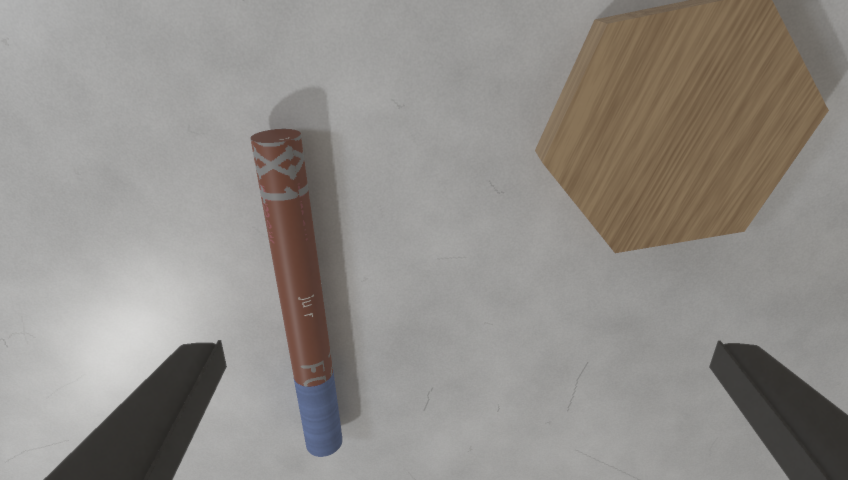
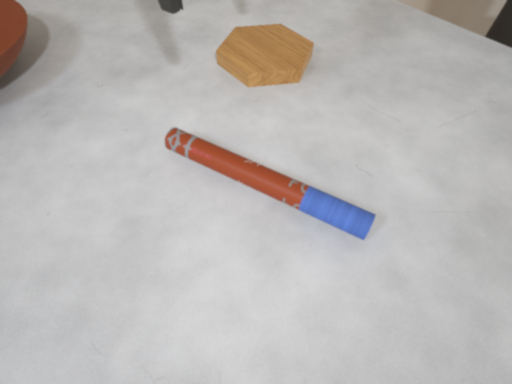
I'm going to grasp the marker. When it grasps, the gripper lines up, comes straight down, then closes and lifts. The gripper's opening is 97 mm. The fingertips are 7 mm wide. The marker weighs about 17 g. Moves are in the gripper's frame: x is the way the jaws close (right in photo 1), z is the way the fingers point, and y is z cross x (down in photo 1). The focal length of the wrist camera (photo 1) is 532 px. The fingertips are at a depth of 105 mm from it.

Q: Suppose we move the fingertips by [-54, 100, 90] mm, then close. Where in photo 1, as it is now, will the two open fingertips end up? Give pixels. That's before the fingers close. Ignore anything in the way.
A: [204, 399] and [428, 400]

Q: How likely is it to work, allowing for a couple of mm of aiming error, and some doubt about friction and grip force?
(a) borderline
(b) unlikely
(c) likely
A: c

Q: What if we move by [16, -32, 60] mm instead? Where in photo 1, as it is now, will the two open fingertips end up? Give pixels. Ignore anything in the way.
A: [335, 114] and [694, 116]

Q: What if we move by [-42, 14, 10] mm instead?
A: [64, 372] and [493, 373]

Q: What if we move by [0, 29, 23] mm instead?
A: [271, 383] and [641, 384]
